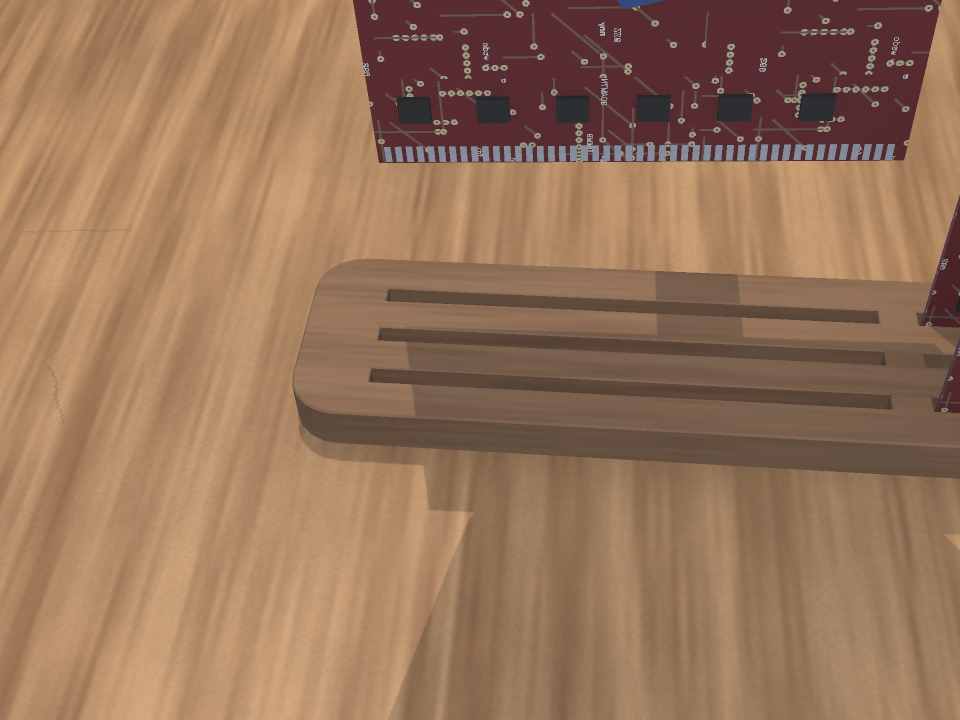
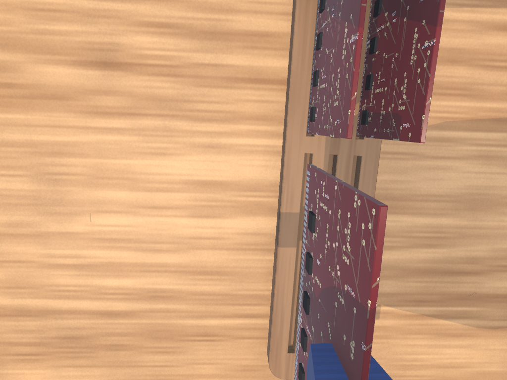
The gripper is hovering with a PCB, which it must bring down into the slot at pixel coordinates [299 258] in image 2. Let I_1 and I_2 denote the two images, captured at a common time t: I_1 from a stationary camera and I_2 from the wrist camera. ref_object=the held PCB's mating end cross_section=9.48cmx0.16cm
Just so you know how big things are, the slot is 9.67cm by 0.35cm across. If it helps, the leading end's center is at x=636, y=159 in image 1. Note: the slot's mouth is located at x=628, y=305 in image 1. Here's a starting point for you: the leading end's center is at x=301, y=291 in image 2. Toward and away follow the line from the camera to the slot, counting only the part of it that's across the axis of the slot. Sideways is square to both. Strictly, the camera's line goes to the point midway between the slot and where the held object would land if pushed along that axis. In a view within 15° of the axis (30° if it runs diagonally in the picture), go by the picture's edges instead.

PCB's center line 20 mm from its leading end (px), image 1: x=639, y=68
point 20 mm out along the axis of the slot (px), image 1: x=633, y=229
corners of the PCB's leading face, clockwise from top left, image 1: x=392, y=158, x=888, y=155, x=890, y=161, x=391, y=163
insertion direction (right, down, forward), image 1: [0.04, 0.68, 0.73]
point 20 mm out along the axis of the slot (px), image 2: x=308, y=277
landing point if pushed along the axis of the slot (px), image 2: x=288, y=258
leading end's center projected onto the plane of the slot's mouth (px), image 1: x=628, y=286

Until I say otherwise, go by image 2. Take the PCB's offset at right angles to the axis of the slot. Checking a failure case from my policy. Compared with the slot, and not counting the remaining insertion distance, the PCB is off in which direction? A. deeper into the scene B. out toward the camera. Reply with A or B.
B

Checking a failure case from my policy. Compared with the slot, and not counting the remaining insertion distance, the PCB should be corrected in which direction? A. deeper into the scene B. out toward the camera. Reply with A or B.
A

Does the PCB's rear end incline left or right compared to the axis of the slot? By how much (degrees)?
0.8° right

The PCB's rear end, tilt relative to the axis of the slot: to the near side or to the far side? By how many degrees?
2.0° to the far side

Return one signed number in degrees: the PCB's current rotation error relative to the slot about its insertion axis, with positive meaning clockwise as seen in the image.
-1.8

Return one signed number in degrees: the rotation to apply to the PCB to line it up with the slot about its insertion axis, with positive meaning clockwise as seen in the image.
1.8
